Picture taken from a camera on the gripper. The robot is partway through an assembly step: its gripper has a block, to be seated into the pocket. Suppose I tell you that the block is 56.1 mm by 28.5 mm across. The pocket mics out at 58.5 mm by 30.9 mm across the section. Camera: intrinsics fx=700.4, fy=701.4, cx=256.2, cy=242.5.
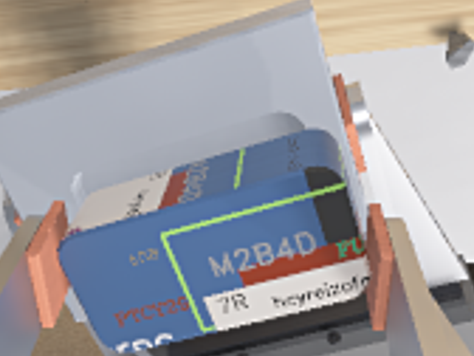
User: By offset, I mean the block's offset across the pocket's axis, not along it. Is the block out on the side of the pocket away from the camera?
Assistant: No
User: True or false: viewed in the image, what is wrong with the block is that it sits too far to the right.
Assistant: True
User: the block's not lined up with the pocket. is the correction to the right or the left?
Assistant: to the left
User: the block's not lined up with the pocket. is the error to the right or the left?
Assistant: to the right
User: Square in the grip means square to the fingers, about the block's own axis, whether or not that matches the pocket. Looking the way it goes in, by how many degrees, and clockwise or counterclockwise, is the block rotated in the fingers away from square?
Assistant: It's rotated 18° counterclockwise away from square.
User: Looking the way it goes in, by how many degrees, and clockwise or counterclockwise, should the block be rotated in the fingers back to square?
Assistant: It should be rotated 18° clockwise back to square.
